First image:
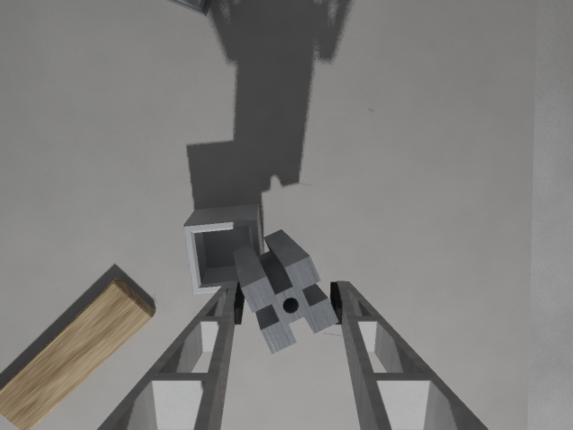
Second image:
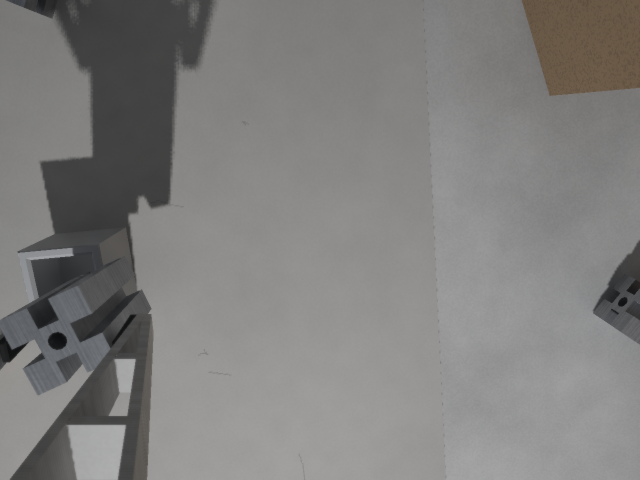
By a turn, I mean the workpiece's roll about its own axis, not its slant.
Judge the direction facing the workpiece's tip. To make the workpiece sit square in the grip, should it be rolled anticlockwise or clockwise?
anticlockwise
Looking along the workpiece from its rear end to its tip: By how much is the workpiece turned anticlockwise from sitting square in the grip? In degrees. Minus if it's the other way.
24
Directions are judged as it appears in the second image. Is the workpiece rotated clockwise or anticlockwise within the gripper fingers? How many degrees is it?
anticlockwise, 24 deg
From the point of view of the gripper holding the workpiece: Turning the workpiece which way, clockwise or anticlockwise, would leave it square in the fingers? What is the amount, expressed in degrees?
clockwise, 24 deg
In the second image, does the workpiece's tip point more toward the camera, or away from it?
away
